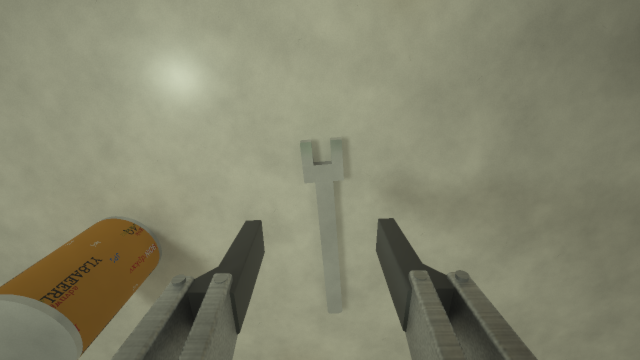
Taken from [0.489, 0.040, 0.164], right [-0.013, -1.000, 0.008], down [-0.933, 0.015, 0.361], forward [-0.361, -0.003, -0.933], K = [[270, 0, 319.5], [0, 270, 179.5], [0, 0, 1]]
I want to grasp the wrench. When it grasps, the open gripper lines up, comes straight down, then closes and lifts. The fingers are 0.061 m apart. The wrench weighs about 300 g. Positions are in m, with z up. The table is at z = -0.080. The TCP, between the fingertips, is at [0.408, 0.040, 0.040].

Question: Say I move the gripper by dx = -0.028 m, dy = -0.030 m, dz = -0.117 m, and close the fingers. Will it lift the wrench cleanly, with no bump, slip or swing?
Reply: No.
